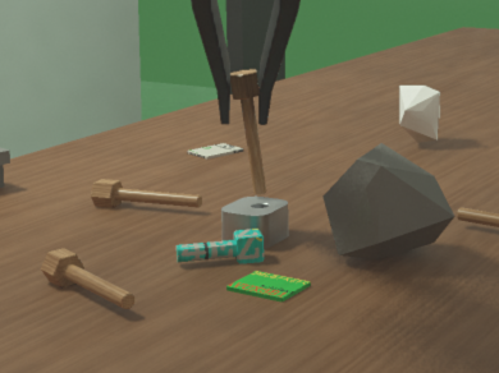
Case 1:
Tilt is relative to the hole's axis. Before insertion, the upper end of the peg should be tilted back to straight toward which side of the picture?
Right

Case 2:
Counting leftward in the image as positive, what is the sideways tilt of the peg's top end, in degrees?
6.9°

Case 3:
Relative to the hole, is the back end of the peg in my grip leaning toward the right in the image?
No

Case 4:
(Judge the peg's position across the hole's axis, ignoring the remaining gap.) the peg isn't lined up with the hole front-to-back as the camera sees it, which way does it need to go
forward, toward the camera

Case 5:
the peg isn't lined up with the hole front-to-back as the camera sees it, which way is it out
back, away from the camera
